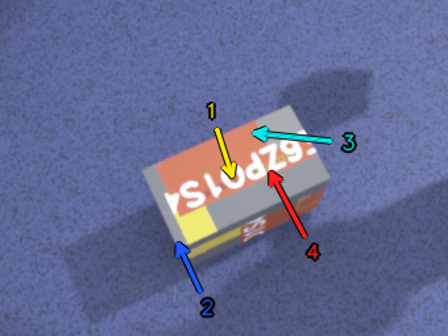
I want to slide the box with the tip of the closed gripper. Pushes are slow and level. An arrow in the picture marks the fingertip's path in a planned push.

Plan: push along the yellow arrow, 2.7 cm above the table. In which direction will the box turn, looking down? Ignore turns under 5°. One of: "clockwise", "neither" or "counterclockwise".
neither
